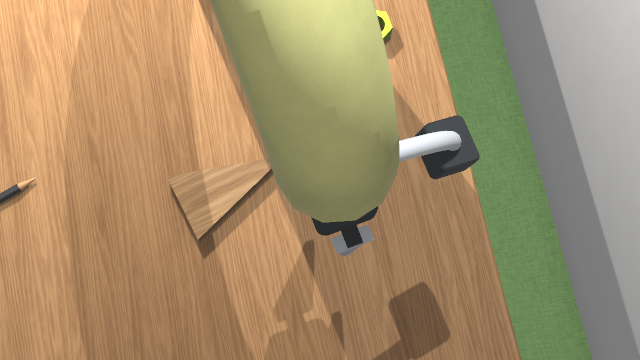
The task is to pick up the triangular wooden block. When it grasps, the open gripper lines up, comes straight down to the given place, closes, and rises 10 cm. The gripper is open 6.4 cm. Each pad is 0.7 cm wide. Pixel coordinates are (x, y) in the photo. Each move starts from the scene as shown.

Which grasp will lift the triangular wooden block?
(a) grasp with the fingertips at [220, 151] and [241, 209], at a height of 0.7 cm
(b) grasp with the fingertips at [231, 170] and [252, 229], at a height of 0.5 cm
(a)

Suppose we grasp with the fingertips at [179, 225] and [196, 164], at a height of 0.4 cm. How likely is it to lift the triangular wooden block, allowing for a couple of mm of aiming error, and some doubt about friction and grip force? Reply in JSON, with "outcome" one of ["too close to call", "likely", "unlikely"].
{"outcome": "too close to call"}

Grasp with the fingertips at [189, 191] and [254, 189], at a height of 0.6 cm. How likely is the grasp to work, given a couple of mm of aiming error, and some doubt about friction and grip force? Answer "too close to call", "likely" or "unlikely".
unlikely

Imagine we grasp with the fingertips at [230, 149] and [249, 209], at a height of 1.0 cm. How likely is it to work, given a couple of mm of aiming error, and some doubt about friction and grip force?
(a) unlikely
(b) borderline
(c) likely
c

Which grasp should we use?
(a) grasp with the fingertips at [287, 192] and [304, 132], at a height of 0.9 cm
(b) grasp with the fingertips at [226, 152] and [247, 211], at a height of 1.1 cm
(b)

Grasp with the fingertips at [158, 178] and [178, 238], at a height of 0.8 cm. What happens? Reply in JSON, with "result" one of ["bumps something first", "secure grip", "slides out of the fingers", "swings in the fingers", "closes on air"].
{"result": "closes on air"}
